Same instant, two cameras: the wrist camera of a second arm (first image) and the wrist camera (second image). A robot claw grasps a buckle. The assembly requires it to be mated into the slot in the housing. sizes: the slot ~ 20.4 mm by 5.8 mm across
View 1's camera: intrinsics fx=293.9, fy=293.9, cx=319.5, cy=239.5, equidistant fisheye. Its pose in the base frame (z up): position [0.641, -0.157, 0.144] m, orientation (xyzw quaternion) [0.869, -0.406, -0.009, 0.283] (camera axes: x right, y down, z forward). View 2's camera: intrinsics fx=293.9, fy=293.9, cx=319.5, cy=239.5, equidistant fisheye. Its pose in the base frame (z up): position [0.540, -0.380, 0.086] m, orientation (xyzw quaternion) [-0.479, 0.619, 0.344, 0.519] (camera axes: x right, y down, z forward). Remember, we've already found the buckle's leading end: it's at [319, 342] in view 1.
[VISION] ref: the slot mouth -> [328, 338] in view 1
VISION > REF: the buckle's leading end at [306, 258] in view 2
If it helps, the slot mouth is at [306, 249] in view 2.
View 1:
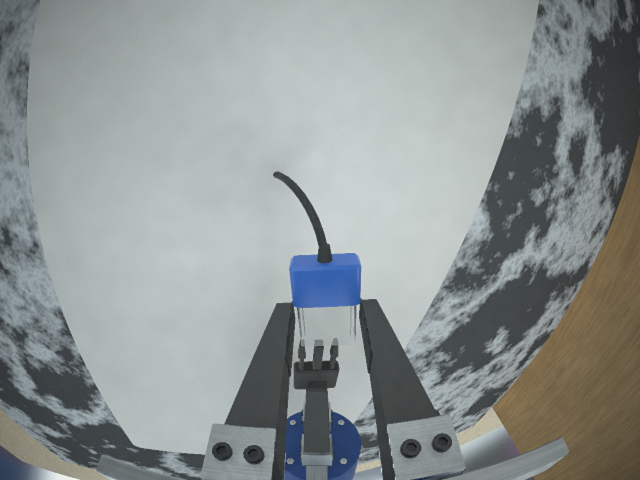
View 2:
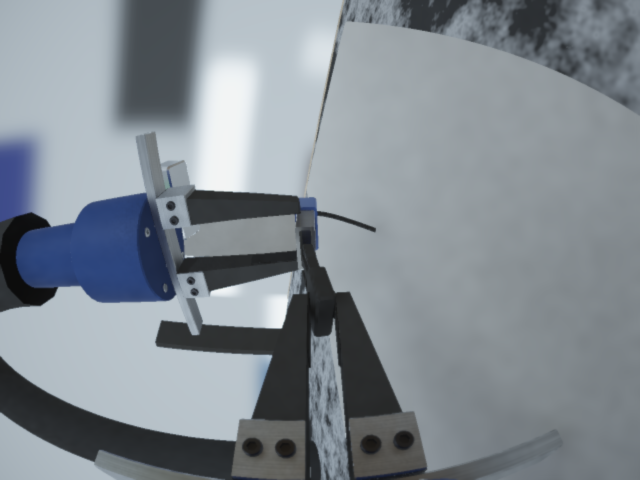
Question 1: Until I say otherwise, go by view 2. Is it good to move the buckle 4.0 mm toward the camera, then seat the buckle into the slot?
Not yet. Tilt the buckle's tail end 11 degrees left and 6 degrees toward the camera, pivoting on its tip. Twist it 5 degrees counterclockwise, as seen from its tail end. Then make that move, and slide it straight in.
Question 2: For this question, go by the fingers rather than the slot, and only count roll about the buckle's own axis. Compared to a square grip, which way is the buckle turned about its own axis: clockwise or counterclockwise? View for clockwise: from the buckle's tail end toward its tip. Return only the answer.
Clockwise
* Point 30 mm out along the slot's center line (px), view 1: [329, 380]
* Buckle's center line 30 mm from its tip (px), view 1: [315, 375]
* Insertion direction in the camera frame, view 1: [-0.04, -0.92, -0.39]
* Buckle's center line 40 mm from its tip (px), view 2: [325, 319]
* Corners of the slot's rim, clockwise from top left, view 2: [298, 230], [310, 230], [313, 266], [301, 267]
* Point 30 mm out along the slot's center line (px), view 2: [304, 285]
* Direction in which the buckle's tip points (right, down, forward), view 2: [-0.21, -0.54, 0.82]
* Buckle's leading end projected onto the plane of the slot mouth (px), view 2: [306, 256]
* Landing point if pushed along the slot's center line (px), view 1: [319, 339]
